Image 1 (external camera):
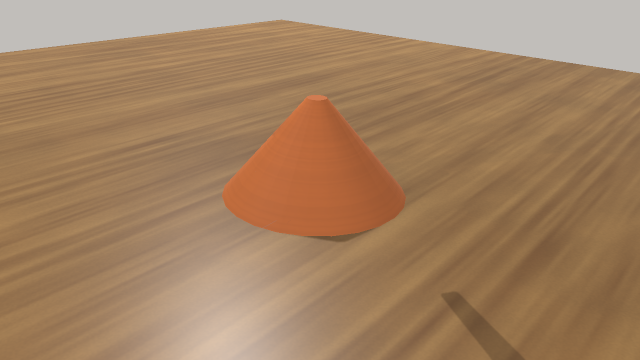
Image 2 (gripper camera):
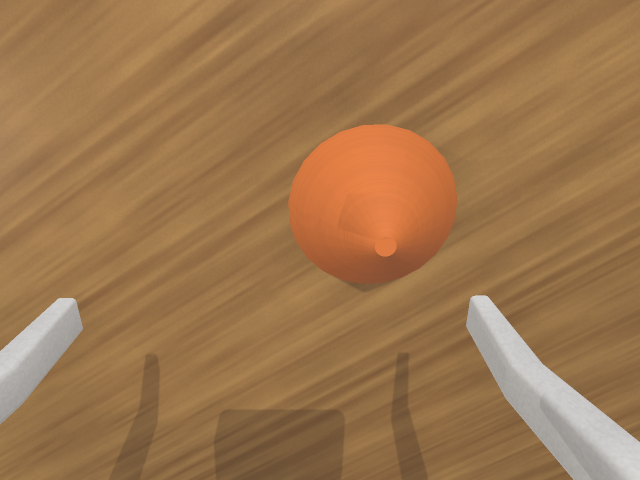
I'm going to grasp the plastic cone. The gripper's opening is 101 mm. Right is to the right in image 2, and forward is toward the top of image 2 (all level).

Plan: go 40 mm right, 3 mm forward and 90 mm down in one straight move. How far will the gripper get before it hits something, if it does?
About 80 mm
